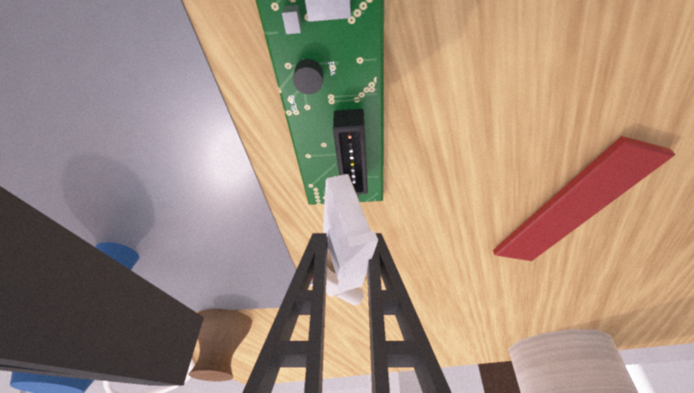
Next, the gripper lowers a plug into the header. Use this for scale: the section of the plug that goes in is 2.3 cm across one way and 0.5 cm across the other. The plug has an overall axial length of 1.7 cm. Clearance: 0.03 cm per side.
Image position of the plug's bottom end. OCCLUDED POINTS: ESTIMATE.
(334,204)
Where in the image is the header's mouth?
(352,164)
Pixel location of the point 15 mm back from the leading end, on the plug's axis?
(353,261)
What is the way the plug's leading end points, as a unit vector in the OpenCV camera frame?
[-0.31, -0.80, 0.52]
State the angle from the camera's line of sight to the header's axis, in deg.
44 degrees
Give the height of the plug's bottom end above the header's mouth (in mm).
18.0 mm
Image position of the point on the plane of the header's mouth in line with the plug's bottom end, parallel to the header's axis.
(335,154)
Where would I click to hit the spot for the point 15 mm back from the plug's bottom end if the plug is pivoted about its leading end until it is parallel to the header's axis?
(332,260)
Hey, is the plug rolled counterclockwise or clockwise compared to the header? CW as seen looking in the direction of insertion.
clockwise
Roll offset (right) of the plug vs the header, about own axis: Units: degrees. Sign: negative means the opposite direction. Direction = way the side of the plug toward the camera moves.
9
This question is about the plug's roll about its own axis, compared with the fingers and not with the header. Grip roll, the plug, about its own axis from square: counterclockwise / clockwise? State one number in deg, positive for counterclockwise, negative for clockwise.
-5
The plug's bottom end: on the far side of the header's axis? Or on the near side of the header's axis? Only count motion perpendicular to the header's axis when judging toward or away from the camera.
near side
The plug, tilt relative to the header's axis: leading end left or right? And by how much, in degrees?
left, 18 degrees
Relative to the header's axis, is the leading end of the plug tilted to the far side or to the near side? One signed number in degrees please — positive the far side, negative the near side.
-8
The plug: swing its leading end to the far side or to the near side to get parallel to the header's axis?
far side
